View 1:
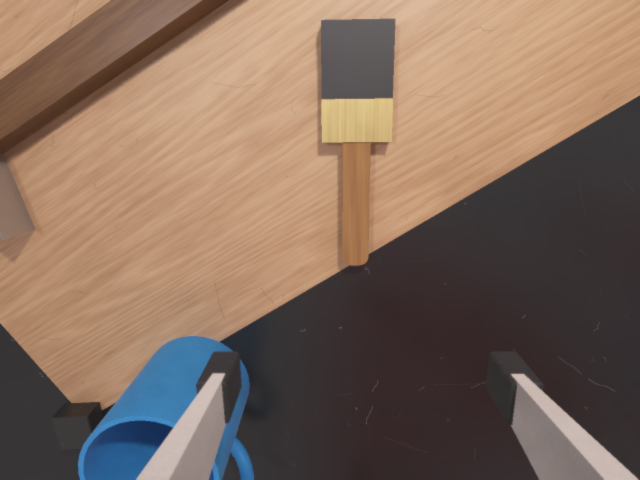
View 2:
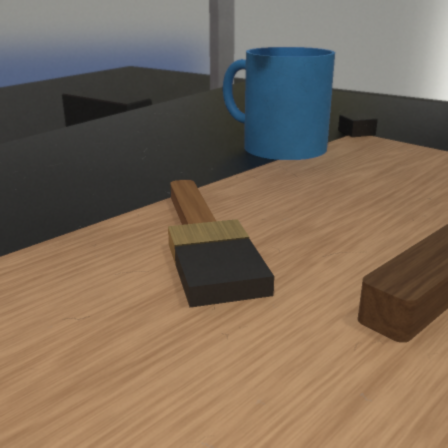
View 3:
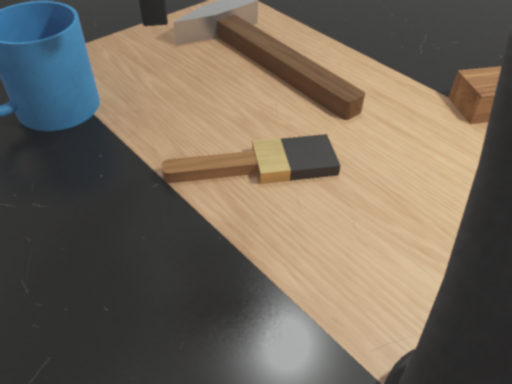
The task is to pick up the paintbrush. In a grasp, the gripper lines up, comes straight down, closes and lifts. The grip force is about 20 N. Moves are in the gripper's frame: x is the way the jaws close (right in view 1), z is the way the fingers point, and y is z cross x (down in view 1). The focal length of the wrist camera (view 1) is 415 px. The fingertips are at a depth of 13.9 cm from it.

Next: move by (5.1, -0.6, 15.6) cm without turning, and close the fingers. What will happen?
A finger hits the paintbrush on the way in.

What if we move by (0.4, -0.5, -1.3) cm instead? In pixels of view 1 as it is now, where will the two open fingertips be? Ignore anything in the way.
(245, 380) and (519, 381)

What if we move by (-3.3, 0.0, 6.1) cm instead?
(199, 298) and (369, 297)
